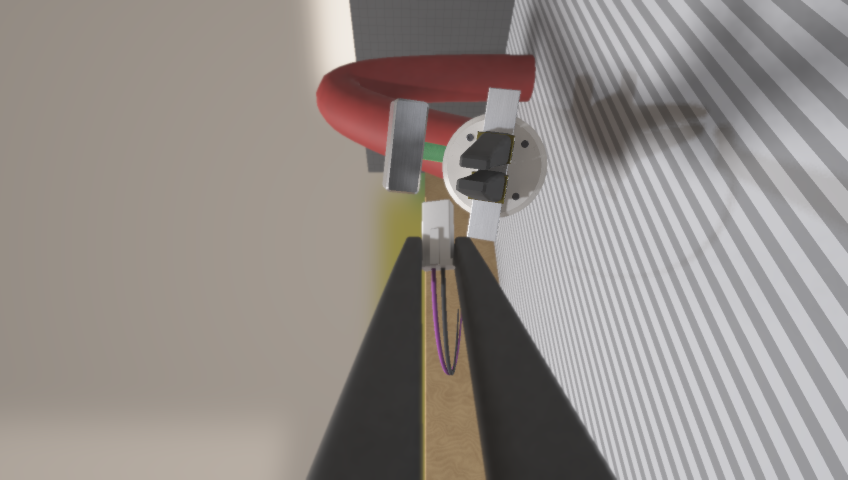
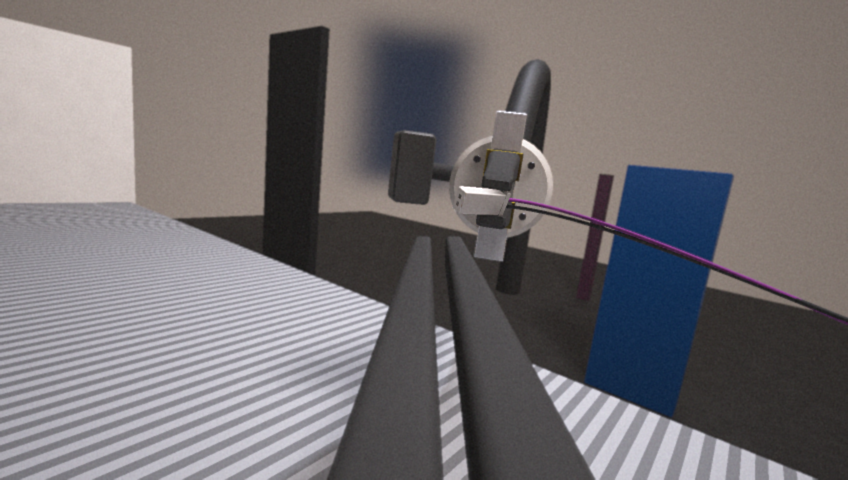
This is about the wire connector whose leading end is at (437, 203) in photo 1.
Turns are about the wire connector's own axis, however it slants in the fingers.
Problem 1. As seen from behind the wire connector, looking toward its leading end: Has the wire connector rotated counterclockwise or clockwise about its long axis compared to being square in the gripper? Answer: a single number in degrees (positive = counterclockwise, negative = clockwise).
18
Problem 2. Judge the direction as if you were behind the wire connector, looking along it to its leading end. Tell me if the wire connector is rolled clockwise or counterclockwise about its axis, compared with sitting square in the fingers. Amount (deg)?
counterclockwise, 18°
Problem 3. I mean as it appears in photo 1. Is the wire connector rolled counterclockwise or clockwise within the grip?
counterclockwise
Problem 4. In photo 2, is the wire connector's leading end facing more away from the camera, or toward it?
toward
